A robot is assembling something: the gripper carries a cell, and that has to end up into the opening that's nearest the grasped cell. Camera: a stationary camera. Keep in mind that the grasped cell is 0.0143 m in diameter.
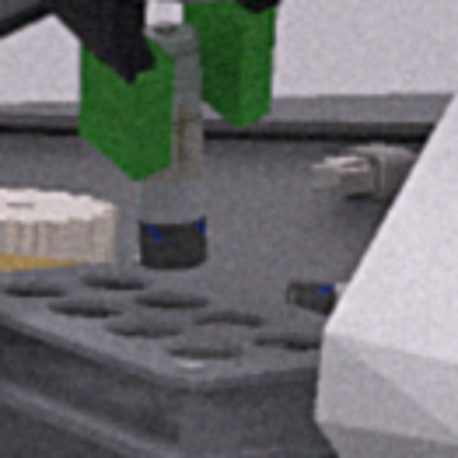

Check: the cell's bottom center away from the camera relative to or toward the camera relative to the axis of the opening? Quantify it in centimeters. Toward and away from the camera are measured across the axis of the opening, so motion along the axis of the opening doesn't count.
Hard to tell from this view: probably between 0.80 cm toward and 0.70 cm away. I'd look again from closer, or from another side.
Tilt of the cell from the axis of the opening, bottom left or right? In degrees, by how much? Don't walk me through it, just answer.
right, 5.3°
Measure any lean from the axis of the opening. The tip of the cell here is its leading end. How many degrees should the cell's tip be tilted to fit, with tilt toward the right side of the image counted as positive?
-5.3°
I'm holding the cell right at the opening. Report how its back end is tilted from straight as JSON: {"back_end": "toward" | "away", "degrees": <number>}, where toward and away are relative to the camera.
{"back_end": "toward", "degrees": 7.7}
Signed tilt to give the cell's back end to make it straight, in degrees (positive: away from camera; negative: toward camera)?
+7.7°
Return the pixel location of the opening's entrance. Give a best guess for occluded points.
[171, 300]
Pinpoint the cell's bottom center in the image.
[173, 261]
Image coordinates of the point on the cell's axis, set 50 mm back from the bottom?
[164, 30]
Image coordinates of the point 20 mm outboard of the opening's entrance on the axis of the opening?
[176, 206]
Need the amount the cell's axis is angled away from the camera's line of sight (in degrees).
71.4°
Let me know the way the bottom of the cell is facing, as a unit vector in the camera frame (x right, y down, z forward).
[0.03, 0.98, 0.18]
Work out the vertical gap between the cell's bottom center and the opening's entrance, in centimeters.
0.83 cm
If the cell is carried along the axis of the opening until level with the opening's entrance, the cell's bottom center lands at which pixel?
[171, 300]
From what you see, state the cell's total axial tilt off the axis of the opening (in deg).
9.3°
